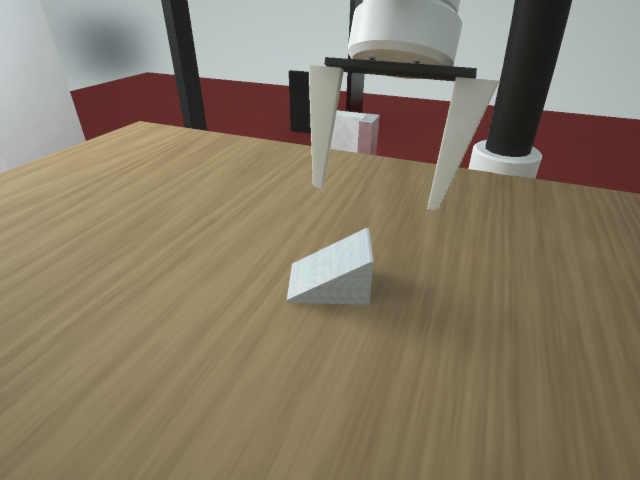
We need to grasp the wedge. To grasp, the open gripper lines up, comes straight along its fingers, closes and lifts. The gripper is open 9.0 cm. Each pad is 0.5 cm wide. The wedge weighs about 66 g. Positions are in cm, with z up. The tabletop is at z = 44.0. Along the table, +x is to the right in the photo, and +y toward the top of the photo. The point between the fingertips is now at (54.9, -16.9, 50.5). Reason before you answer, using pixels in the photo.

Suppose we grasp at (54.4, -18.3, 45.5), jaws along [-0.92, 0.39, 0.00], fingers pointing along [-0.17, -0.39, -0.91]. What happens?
Open fingertips: (317, 246) and (416, 270)
Their height above the table: 1.5 cm
Way in: clear.
The fingers overlap it by 1.8 cm from their tips.
They meet a corner or a slope.
That's too steep for friction to hold.
Answer: It slips out as the fingers close.
